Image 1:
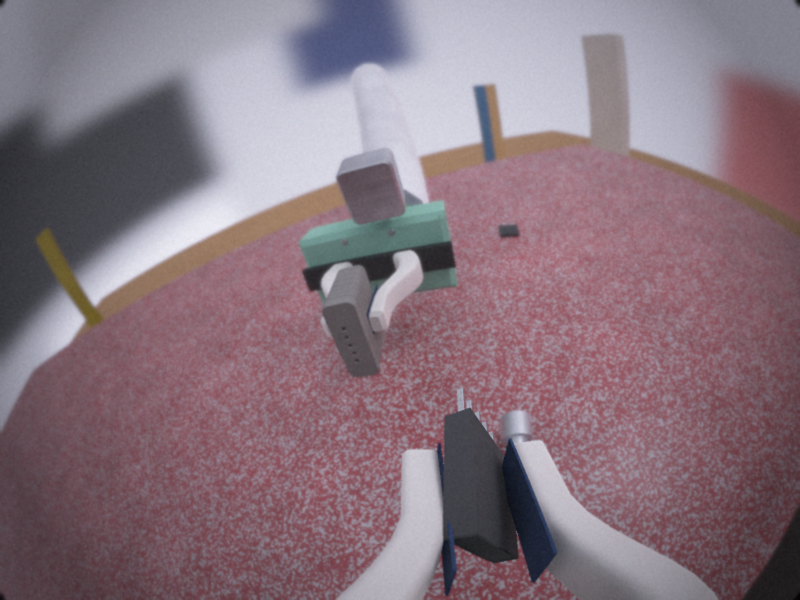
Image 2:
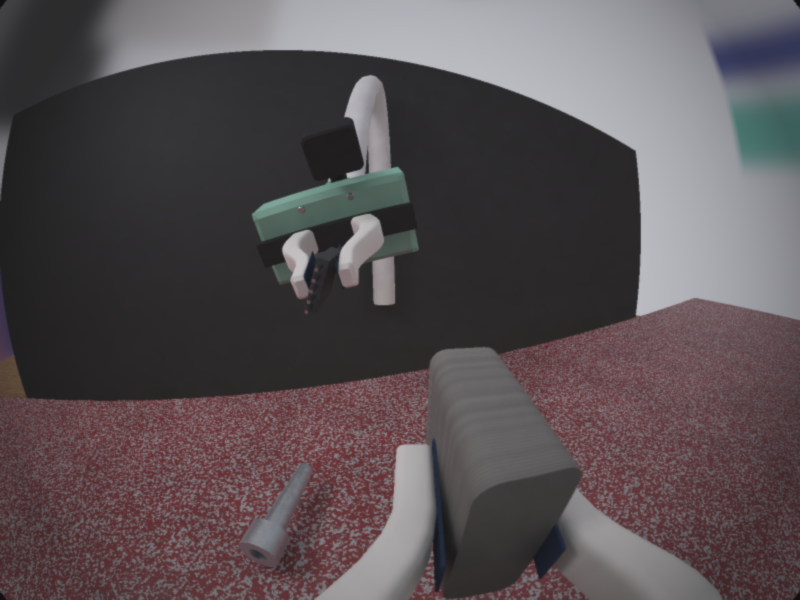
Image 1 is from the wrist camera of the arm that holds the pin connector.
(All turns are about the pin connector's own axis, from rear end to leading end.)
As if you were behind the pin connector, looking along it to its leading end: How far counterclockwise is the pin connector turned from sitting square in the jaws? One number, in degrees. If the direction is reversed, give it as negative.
31

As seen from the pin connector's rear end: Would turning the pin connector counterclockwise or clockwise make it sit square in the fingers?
clockwise

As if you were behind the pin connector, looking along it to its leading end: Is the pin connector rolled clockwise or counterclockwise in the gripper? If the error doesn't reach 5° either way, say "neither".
counterclockwise
